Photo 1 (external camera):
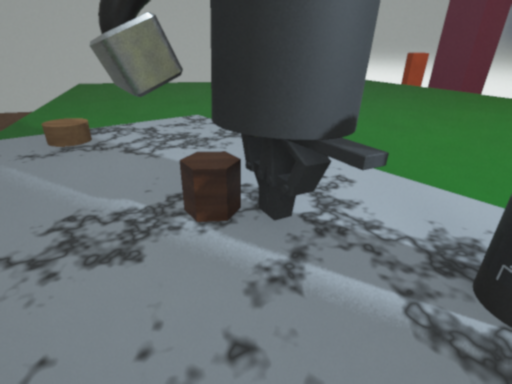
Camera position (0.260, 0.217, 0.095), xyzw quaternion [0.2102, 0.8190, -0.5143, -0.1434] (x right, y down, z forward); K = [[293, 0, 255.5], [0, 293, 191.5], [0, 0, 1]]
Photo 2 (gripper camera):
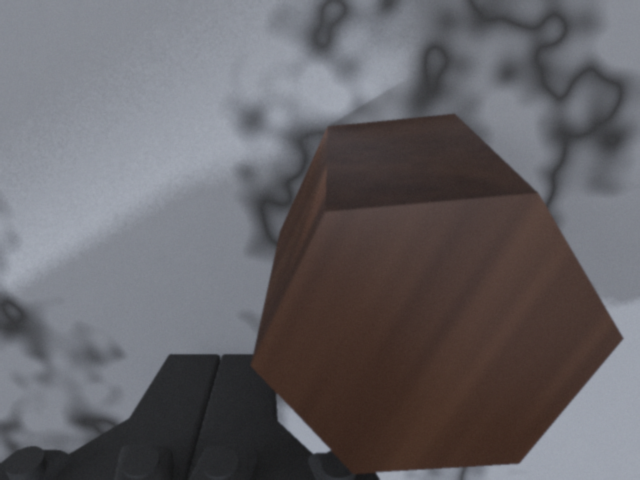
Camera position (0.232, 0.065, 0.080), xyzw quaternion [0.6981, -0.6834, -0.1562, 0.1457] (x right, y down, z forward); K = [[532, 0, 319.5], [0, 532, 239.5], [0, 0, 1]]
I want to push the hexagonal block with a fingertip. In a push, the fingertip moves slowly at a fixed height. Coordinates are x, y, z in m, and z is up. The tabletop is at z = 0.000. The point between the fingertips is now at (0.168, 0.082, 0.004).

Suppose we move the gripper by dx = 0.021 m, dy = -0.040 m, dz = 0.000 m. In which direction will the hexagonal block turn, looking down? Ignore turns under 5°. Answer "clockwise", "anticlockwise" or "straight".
anticlockwise
